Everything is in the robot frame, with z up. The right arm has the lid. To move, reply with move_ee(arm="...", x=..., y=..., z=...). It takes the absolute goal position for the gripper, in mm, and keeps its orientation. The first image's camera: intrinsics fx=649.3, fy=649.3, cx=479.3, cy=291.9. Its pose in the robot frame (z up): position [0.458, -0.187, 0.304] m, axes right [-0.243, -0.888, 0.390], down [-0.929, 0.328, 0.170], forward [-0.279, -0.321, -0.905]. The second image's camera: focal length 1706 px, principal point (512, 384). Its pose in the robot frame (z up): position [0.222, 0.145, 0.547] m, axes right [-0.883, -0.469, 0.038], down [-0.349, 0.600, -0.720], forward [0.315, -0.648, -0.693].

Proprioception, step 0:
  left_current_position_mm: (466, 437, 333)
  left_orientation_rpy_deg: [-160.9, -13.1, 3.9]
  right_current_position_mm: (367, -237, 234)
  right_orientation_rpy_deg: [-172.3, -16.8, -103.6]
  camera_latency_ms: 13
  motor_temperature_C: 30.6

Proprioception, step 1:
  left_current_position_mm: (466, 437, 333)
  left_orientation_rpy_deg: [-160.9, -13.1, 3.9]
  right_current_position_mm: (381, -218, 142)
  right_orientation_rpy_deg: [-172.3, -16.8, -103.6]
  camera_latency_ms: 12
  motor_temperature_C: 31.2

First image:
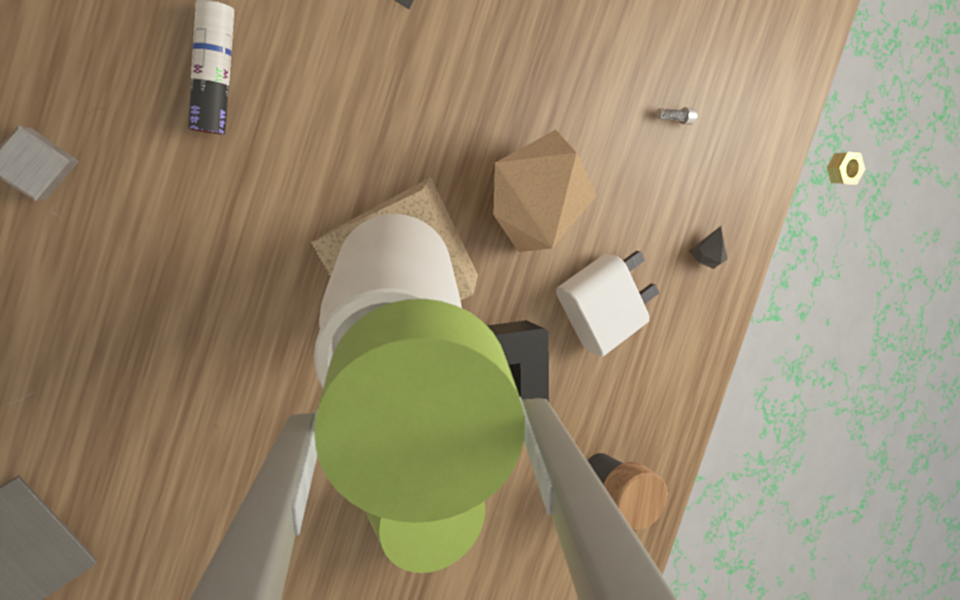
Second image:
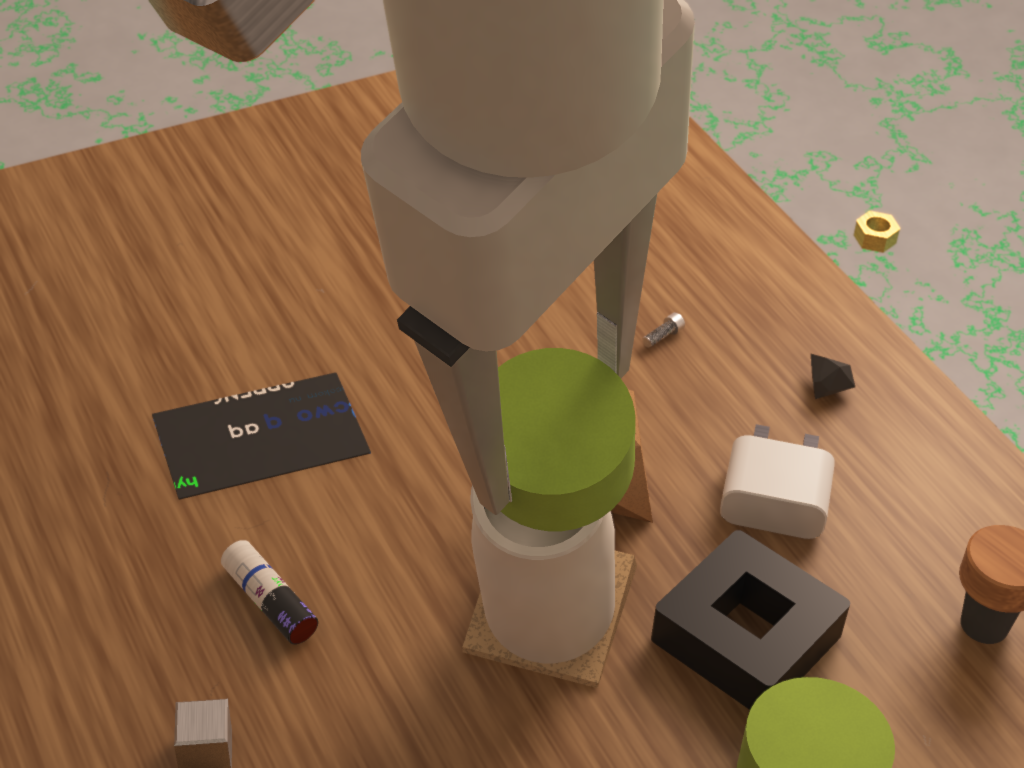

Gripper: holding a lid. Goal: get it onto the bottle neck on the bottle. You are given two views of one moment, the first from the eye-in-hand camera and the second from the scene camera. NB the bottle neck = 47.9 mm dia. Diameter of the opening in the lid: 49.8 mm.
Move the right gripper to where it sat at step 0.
move_ee(arm="right", x=367, y=-237, z=234)
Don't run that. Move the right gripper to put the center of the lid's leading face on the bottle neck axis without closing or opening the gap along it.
move_ee(arm="right", x=384, y=-210, z=140)
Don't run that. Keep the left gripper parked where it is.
move_ee(arm="left", x=466, y=437, z=333)
